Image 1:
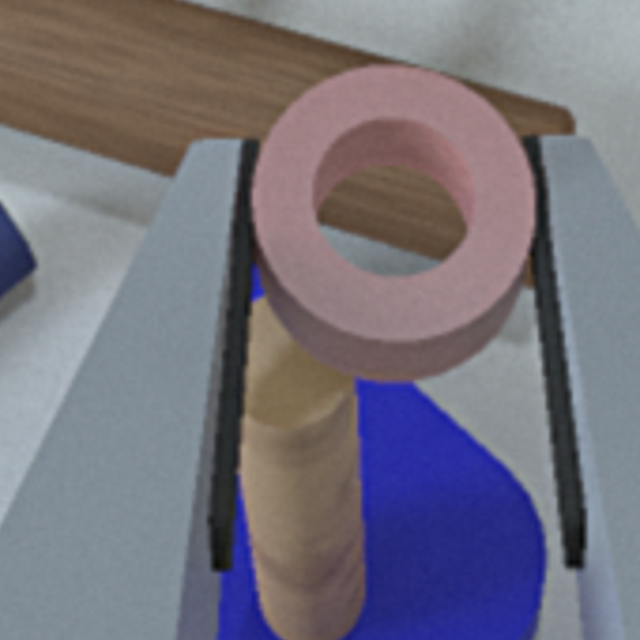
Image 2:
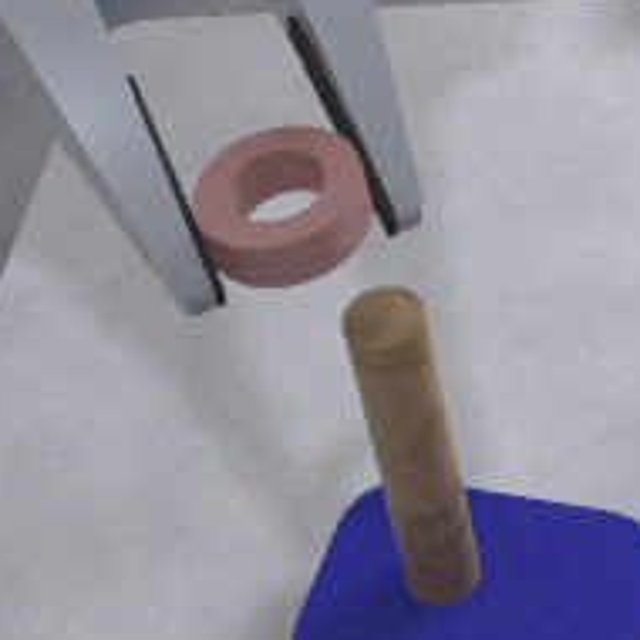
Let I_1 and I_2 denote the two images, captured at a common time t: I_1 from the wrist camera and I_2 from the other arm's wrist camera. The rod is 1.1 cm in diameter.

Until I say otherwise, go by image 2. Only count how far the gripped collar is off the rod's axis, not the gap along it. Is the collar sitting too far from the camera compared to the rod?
No
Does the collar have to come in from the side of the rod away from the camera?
No
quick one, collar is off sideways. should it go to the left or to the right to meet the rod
to the right
